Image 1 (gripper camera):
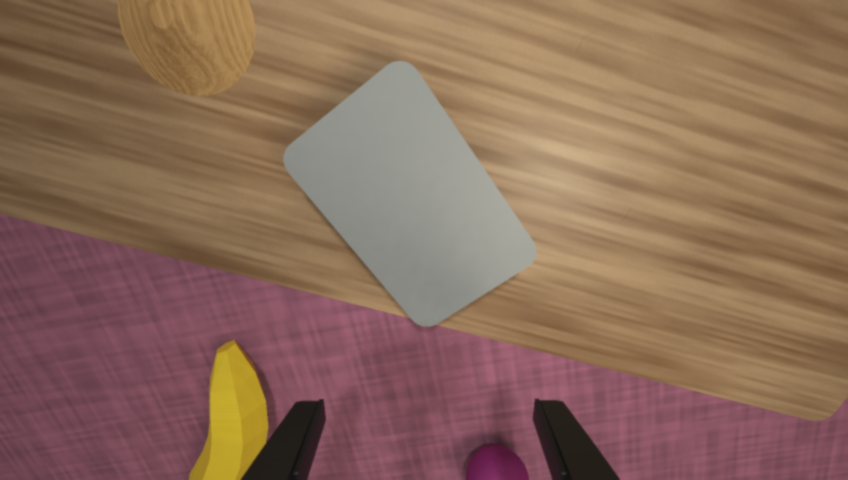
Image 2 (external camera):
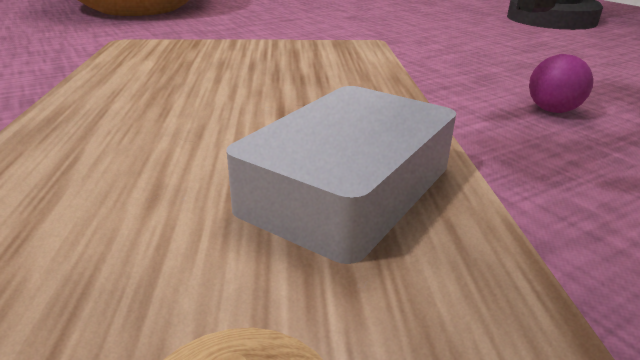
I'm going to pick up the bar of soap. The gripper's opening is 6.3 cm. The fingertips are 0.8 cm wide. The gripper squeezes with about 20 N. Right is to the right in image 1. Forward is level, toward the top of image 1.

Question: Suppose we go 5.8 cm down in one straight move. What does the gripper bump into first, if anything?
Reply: Nothing
